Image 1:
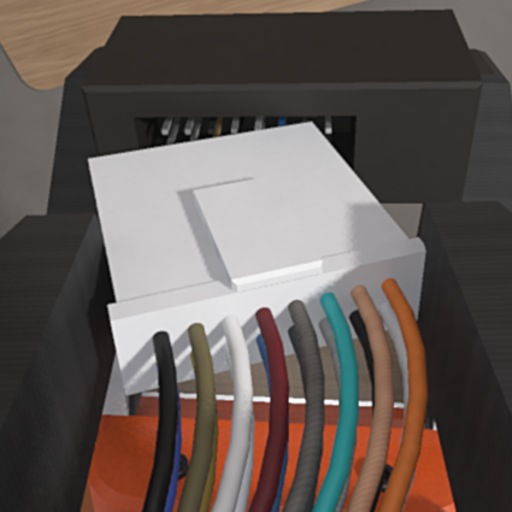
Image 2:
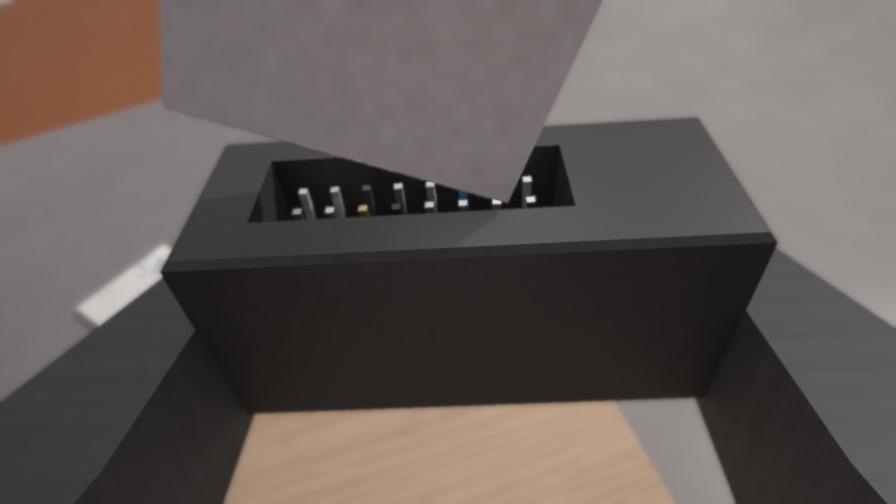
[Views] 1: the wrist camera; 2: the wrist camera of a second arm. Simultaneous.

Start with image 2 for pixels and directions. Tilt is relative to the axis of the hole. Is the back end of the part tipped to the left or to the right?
right

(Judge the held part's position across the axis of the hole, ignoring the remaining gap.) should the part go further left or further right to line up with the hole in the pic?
further right

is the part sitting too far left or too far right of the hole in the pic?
too far left

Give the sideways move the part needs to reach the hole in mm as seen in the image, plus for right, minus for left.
+4.3 mm

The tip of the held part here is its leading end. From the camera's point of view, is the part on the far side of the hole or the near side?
The far side

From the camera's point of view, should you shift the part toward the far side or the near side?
The near side

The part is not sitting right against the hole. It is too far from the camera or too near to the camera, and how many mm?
Too far from the camera, by 1.0 mm.

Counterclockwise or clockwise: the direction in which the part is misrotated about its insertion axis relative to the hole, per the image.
clockwise
